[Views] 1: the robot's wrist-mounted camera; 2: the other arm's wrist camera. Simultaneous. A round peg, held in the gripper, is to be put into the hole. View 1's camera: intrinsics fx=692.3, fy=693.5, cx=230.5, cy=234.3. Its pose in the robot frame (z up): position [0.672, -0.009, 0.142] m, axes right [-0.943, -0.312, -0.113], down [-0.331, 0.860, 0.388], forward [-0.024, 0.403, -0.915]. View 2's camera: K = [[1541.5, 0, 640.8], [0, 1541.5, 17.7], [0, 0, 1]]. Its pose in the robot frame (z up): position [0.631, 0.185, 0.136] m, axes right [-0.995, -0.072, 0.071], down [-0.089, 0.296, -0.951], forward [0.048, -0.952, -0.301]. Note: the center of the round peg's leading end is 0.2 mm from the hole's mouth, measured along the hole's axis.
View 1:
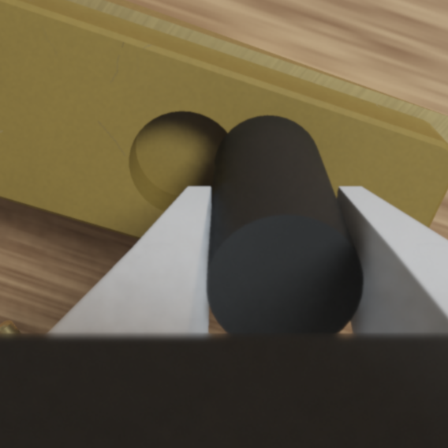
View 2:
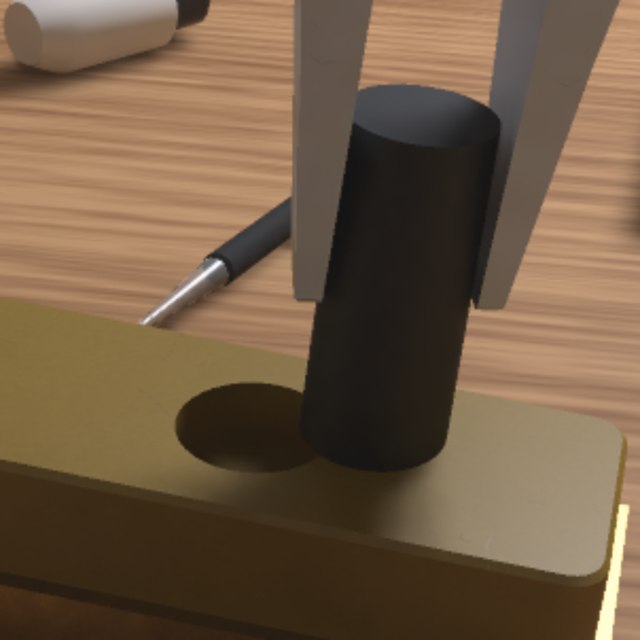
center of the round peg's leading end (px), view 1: (267, 167)
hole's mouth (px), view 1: (184, 165)
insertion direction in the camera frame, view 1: [0.01, -0.42, 0.91]
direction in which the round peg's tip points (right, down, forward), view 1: [0.00, -0.42, 0.91]
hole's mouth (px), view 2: (255, 425)
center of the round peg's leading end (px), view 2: (373, 427)
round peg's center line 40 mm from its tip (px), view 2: (422, 121)
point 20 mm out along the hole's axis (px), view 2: (274, 275)
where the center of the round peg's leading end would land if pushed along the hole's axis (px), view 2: (373, 429)
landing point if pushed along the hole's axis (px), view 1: (267, 167)
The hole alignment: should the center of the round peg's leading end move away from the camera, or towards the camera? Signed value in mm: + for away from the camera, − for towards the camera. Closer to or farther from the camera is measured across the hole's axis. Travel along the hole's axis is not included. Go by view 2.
-1
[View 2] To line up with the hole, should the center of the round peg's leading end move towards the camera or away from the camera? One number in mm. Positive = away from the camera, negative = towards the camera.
-1
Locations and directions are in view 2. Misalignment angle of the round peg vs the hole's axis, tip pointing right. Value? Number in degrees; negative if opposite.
0
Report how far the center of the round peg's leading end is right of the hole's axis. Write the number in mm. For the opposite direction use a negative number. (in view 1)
14
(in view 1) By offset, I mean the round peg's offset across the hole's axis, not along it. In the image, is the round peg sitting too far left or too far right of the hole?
Right
